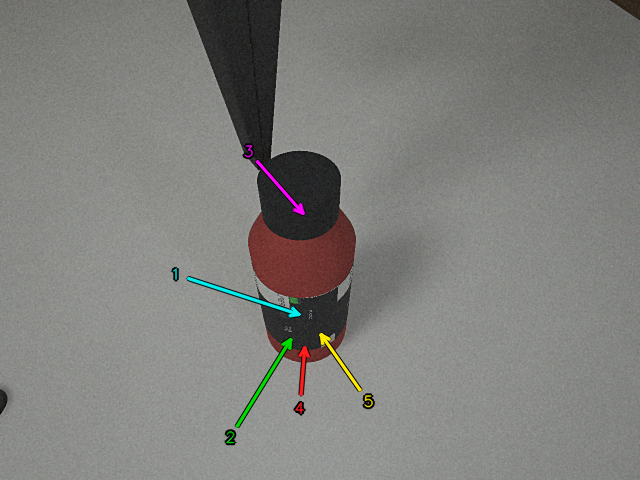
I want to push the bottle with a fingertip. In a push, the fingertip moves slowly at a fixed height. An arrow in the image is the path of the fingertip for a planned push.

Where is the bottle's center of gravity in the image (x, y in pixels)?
(303, 275)

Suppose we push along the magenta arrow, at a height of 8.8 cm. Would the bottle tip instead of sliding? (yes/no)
yes
